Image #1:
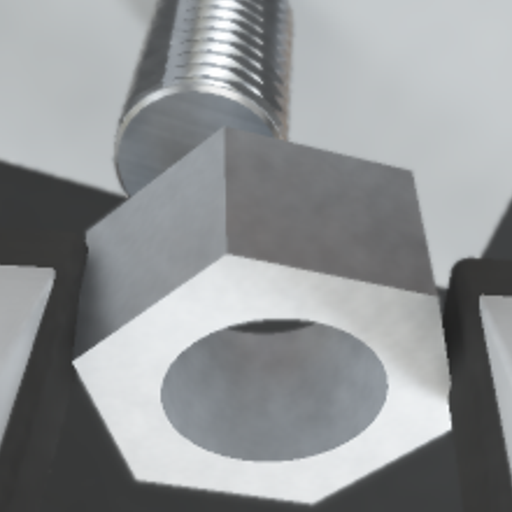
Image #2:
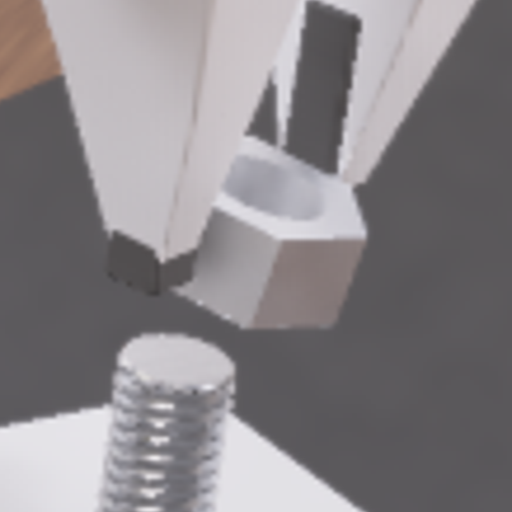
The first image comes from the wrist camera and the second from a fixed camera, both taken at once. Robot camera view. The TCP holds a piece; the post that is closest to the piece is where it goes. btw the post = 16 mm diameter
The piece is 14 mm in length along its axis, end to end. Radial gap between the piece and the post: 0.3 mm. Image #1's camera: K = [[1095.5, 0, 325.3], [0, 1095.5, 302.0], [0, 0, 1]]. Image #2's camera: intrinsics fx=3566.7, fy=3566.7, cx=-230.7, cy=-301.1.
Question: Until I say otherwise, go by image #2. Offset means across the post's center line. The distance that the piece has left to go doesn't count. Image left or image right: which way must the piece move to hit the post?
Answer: Image left

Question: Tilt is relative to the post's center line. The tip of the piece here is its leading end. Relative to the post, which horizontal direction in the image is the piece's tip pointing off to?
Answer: Left

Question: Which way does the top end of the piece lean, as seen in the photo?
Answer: Right

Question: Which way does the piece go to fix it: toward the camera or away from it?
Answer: Toward the camera, 4.2 mm.

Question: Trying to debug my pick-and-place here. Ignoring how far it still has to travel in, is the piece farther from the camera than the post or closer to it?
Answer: Farther

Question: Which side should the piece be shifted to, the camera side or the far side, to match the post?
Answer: The camera side, 4.2 mm.
